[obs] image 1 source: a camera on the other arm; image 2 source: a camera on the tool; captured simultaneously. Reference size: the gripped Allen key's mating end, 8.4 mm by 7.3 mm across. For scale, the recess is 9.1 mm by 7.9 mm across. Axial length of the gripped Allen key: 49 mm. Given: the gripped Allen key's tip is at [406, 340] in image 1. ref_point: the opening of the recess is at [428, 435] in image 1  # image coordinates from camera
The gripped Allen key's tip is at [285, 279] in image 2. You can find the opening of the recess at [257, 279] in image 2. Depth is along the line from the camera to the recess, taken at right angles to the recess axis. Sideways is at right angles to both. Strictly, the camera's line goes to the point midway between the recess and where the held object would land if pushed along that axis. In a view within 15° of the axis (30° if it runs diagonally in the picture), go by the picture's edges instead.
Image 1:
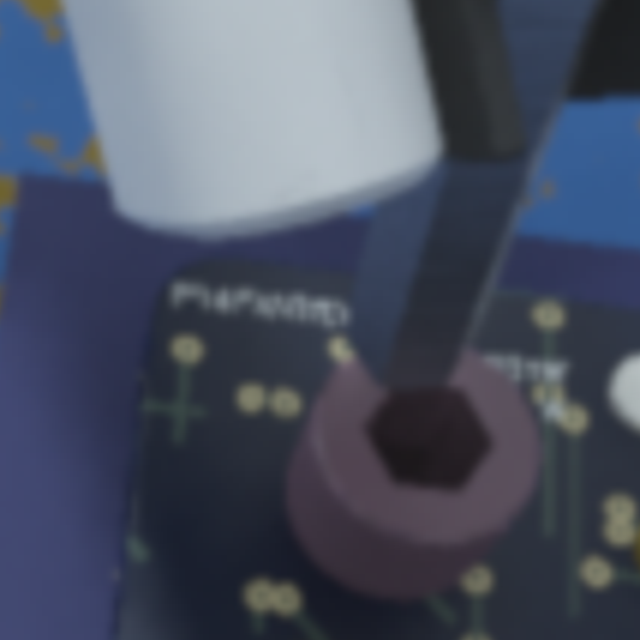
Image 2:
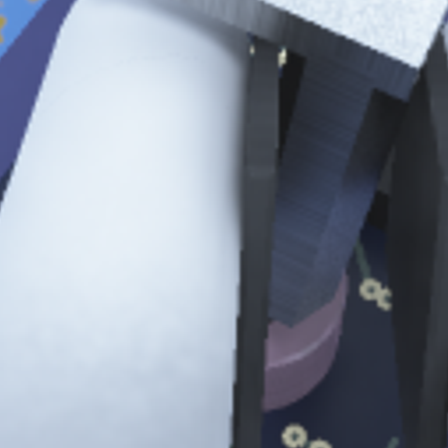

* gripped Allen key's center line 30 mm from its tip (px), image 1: [501, 42]
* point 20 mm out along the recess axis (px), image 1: [513, 288]
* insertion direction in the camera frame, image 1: [-0.02, 0.43, 0.90]
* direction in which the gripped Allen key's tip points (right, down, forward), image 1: [0.06, 0.44, 0.90]
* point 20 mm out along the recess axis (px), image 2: [265, 174]
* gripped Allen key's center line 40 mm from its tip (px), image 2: [357, 44]
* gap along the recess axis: 8.6 mm
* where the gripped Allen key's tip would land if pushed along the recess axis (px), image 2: [280, 320]
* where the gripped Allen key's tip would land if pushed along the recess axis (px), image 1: [376, 400]
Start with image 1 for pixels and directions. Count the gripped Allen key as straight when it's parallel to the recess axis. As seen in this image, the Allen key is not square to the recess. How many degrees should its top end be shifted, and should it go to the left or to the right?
4 degrees, to the right
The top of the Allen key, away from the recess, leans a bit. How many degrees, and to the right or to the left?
4° to the left
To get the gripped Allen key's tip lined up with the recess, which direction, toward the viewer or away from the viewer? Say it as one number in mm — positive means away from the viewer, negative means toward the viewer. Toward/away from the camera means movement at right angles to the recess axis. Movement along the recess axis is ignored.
-0.6
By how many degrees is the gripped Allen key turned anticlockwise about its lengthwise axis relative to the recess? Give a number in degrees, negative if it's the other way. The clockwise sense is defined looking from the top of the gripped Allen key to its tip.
7
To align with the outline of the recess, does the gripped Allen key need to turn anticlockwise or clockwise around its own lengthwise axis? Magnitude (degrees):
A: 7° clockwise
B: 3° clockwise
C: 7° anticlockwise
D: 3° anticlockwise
A
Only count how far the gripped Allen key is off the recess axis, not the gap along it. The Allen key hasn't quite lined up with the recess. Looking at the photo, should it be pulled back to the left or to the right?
It should be pulled back to the right.
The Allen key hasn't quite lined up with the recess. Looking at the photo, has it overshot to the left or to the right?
It has overshot to the left.
